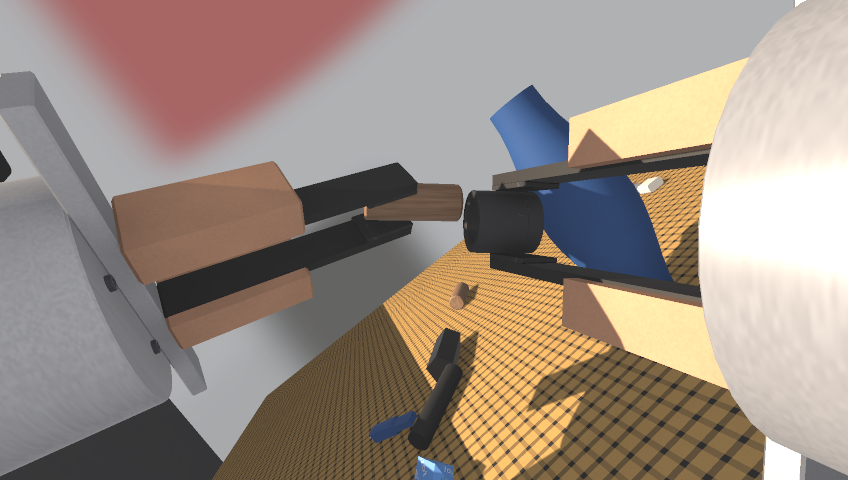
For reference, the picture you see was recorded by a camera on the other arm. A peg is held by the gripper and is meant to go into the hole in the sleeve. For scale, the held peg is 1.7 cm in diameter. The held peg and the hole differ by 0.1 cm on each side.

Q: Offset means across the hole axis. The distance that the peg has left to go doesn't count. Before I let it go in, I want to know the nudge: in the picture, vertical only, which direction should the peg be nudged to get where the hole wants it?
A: Down

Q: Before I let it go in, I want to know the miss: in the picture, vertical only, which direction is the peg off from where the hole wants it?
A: Up

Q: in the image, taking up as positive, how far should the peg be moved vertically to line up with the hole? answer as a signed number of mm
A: -8 mm

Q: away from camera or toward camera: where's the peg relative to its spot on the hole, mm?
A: away from camera, 15 mm
